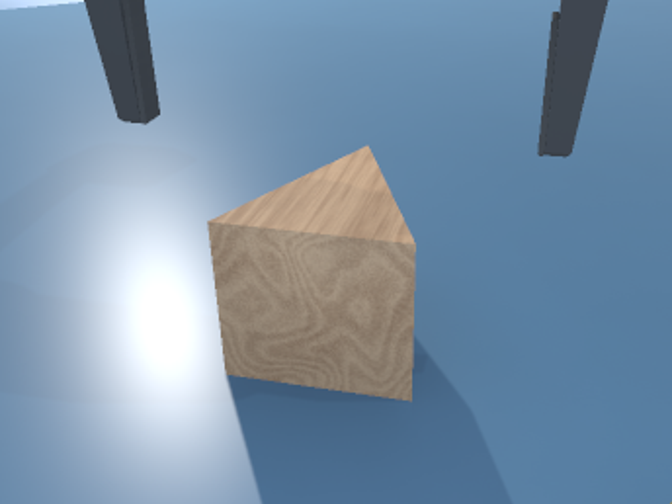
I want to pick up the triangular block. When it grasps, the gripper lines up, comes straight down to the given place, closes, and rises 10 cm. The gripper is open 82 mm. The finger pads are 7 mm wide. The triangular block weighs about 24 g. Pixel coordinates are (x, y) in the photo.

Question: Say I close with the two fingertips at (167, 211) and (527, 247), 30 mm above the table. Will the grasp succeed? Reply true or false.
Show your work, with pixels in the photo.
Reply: Way in: clear.
The fingers overlap it by 8 mm from their tips.
Width at the pads: 28 mm
Once gripped, the pads press on it about 25° from head-on.
Weight: about 24 g
Center of mass: (334, 275), 2 mm horizontally from the middle of where it's gripped
The pads can hold that.
Answer: true
